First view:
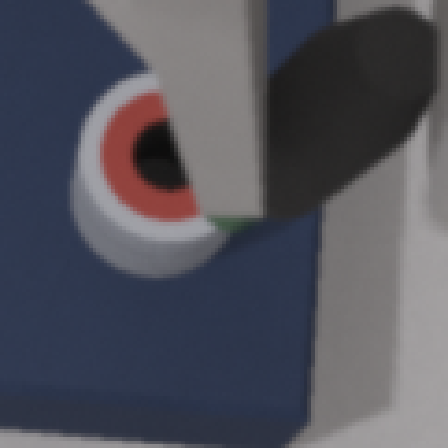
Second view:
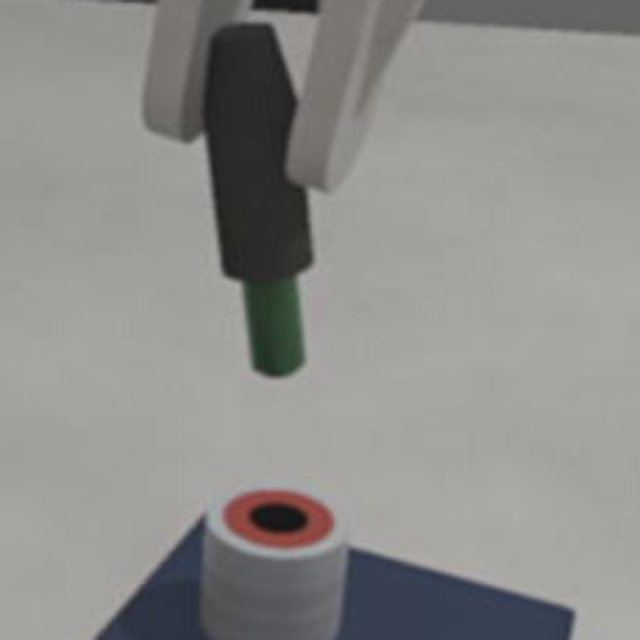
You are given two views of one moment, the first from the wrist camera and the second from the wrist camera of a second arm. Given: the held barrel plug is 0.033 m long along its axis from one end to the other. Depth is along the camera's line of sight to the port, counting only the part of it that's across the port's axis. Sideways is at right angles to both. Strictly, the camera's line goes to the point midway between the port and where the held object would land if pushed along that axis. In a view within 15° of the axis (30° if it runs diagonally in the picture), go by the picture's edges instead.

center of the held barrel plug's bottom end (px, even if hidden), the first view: (228, 199)
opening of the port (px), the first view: (169, 155)
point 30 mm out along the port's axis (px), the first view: (215, 25)
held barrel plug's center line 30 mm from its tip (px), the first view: (380, 70)
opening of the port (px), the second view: (278, 518)
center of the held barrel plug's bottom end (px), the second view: (279, 370)
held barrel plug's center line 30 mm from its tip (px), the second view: (246, 68)
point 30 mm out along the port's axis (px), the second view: (304, 233)
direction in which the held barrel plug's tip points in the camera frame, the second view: [0.12, 0.88, 0.46]
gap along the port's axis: 12.3 mm
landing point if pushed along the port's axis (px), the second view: (269, 478)
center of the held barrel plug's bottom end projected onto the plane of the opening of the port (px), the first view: (208, 241)
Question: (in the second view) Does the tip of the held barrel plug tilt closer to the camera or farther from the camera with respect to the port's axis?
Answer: closer
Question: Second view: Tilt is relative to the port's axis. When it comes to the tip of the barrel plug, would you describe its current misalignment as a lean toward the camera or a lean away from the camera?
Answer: Toward
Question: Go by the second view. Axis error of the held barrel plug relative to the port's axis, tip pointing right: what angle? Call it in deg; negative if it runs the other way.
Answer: 10.3
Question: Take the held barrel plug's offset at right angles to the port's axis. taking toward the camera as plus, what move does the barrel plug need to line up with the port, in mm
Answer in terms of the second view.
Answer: +7.5 mm
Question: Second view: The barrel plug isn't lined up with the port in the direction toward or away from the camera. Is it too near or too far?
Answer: Too far
